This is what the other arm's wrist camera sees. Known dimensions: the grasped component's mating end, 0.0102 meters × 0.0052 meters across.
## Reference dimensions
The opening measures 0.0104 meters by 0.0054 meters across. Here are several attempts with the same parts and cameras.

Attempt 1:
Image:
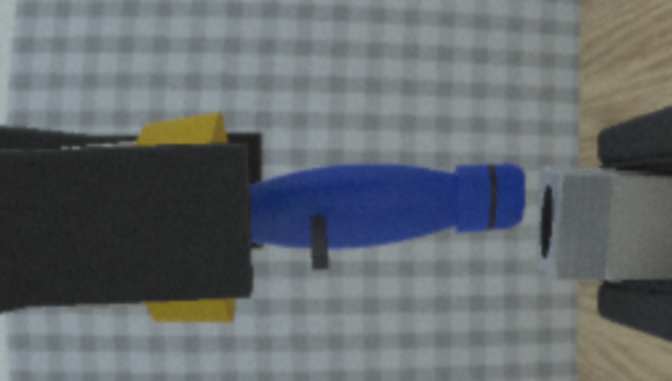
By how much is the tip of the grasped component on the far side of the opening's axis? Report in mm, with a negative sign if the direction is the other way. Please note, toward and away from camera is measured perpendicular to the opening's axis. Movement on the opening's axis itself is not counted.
3
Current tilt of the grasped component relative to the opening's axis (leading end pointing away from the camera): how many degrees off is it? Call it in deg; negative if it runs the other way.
-2.2
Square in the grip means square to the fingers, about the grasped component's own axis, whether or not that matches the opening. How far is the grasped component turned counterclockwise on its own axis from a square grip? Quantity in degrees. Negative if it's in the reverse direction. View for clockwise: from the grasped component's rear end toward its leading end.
-22.4
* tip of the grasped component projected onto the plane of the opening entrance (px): [540, 196]

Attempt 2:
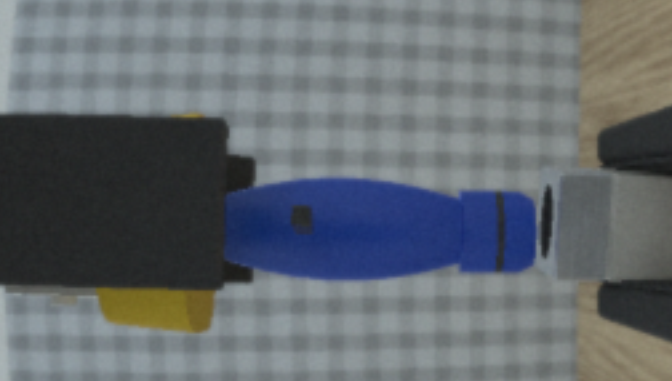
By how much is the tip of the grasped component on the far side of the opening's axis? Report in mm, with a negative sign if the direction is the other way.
-8
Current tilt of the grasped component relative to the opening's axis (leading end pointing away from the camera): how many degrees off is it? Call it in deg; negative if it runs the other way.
-2.9
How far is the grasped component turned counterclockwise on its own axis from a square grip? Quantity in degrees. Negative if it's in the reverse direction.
3.3
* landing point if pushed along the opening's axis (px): [565, 232]

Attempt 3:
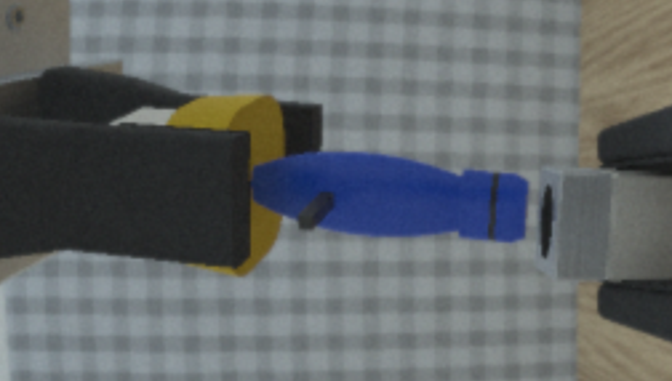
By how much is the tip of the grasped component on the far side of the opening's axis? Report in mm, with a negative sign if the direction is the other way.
4
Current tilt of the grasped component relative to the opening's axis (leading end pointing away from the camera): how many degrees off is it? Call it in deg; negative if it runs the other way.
-19.7
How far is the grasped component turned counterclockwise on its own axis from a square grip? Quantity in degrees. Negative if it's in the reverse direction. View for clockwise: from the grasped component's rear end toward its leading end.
-5.5
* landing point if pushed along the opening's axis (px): [538, 210]

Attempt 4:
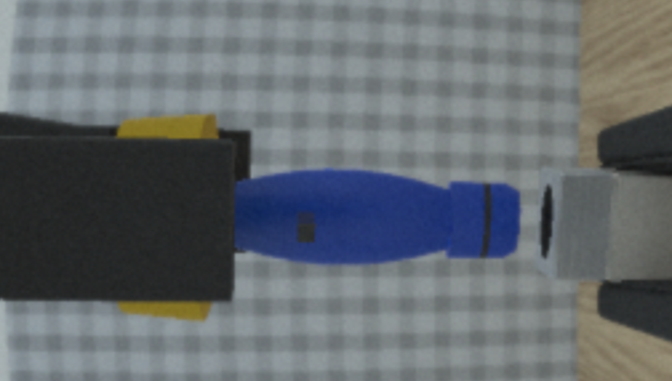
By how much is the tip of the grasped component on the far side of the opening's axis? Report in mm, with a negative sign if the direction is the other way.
0
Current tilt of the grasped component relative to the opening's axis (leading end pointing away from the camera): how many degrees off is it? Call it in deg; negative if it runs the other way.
0.0
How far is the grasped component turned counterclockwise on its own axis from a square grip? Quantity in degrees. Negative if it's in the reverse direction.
0.0
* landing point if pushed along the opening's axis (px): [546, 221]

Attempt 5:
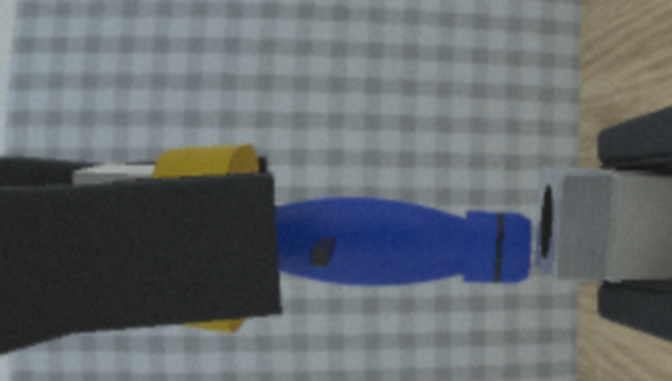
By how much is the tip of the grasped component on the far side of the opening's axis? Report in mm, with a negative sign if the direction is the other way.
5
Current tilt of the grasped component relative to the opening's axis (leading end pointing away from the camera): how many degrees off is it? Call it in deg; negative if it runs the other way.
-8.2
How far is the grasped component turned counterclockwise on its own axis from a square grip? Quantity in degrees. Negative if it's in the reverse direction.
-0.2
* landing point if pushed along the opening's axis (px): [535, 249]

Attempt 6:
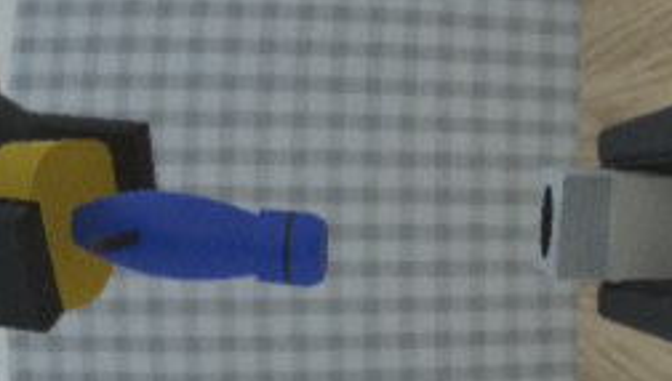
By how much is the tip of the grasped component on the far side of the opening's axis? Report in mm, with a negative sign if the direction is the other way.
6
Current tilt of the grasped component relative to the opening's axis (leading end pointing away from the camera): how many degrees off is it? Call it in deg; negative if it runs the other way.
-18.9
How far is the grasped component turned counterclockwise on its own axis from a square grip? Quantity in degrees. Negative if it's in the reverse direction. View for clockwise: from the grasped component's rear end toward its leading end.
19.4
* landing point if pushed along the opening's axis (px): [533, 254]

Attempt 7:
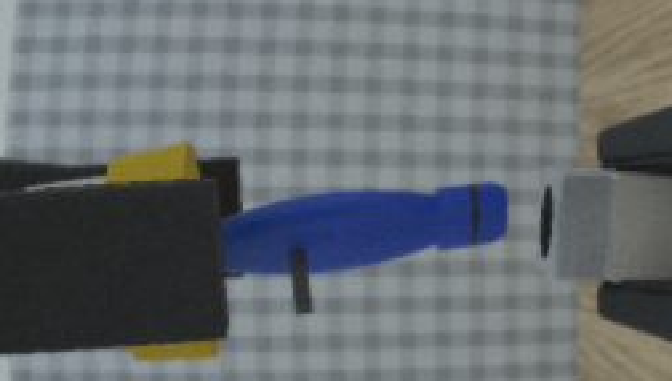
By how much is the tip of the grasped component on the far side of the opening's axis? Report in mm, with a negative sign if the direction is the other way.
1
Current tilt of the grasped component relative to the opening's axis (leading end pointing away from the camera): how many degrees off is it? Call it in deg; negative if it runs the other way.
-0.6
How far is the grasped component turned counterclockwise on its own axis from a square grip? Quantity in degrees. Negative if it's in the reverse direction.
-31.6
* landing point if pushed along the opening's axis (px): [544, 212]

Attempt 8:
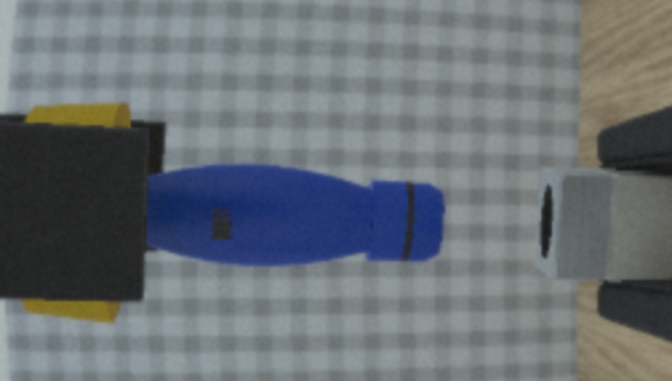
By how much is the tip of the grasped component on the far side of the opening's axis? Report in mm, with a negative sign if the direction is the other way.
-2
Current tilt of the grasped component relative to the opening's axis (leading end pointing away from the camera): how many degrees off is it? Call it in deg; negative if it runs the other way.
6.4
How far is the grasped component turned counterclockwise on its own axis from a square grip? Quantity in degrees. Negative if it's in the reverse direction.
0.0
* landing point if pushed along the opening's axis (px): [550, 225]
